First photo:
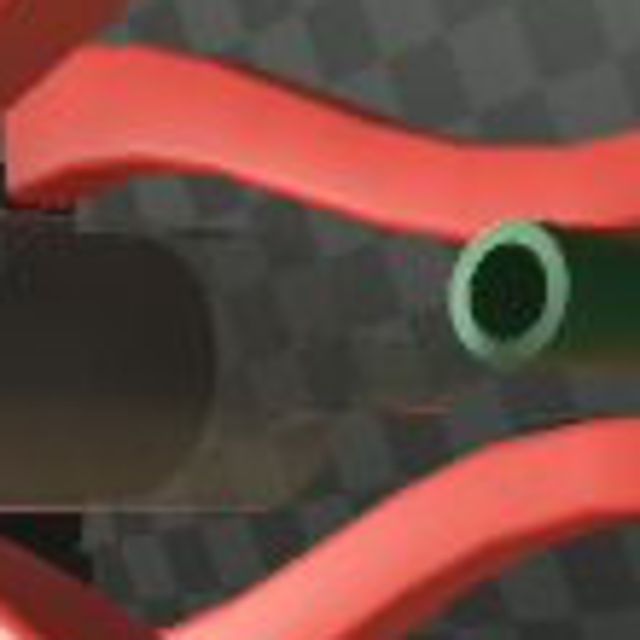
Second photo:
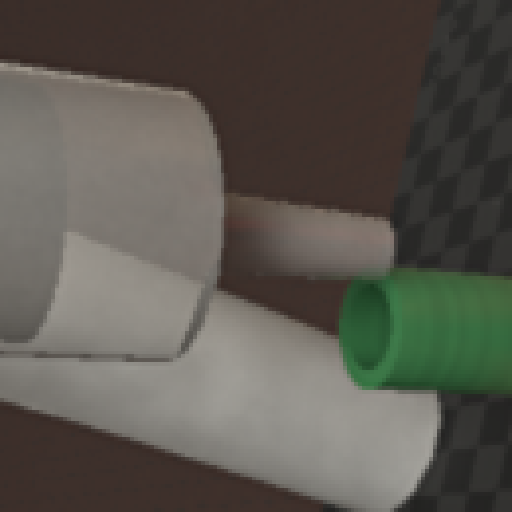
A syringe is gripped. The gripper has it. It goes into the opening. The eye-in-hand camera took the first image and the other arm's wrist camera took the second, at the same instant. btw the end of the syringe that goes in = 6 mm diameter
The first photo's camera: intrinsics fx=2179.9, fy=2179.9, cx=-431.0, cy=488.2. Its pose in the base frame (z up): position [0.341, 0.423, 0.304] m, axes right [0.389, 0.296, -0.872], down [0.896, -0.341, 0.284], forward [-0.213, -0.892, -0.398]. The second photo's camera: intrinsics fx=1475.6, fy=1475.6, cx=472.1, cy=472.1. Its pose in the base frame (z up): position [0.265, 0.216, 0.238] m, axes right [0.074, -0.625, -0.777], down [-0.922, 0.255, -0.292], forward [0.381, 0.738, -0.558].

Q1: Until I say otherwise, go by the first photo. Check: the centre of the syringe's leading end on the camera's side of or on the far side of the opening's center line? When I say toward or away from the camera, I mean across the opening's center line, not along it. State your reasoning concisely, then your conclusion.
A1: The first photo: tip at (436, 380), opening at (507, 292)
The second photo: tip at (378, 249), opening at (369, 327)
Let g be the gap along the axis, d the offset away from the first photo's camera, and s the offset downward in the first photo
s ≈ 6.6 mm
In the first photo it looks 4.0 mm out along the axis: 0.68 g + 0.73 d - 0.02 s = 4.0
In the second photo it looks -0.4 mm out along the axis: 0.86 g - 0.5 d - 0.04 s = -0.4
Solving: g = 2.0 mm, d = 3.8 mm
Answer: Far side
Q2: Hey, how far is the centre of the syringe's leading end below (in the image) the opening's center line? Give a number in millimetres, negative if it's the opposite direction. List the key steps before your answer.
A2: Tip at (436, 380), opening at (507, 292)
Gap along the axis ≈ 2.0 mm
Pushed straight in, it lands at (457, 380)
Its miss has a component of 91.3 px down in the image
Scale that way ≈ 13.9 px/mm
Offset = 91.3 / 13.9 = 6.6 mm
Answer: +6.6
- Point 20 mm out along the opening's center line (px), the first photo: (289, 278)
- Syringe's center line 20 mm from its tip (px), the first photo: (221, 371)
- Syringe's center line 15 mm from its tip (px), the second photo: (202, 231)
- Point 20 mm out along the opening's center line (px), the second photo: (139, 312)
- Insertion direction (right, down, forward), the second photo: [0.83, 0.00, 0.56]
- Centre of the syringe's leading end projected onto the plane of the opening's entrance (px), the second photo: (400, 251)
